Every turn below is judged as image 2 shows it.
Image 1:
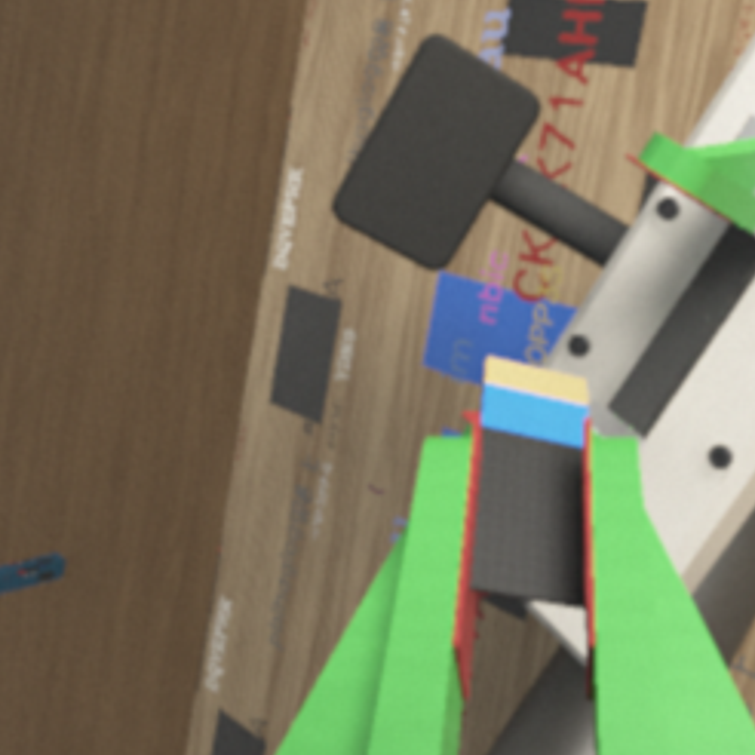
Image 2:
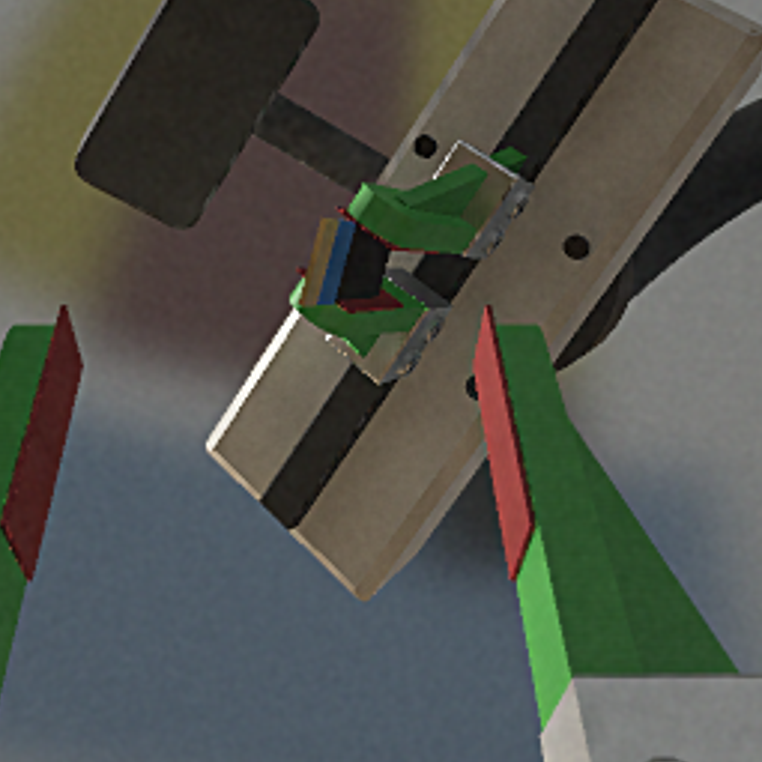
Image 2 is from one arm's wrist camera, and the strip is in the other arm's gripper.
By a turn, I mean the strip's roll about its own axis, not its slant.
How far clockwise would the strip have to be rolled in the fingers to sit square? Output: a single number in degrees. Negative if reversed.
19
